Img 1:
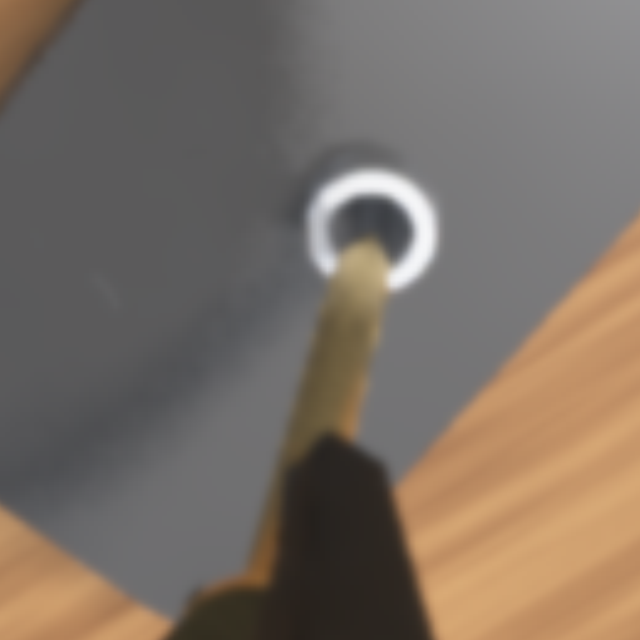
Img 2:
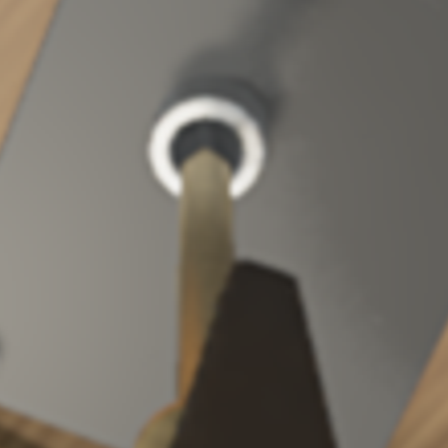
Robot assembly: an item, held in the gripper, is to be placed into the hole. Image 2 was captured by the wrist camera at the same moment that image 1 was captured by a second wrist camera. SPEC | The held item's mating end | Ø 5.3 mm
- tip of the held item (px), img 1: (371, 237)
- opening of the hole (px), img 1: (371, 234)
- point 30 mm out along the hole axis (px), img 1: (365, 376)
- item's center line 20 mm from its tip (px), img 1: (345, 334)
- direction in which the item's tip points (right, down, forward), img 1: [0.14, -0.34, 0.93]
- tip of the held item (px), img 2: (205, 151)
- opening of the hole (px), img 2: (206, 153)
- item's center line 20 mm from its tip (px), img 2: (206, 224)
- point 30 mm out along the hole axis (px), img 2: (182, 287)
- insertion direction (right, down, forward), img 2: [0.05, -0.31, 0.95]
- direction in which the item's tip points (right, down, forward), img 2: [-0.03, -0.25, 0.97]
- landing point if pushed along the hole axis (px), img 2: (205, 151)
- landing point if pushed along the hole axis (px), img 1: (371, 236)

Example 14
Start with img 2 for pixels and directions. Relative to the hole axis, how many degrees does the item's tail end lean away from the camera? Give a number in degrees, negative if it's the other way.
-4

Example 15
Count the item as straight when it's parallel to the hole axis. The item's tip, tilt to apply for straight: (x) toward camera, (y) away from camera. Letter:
x

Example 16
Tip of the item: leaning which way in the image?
Left

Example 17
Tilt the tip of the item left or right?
Right
